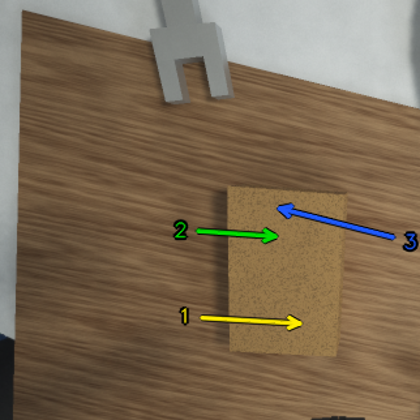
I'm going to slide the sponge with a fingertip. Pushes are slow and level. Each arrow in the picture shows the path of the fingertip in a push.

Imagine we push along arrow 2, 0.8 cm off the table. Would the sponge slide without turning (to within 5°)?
No.
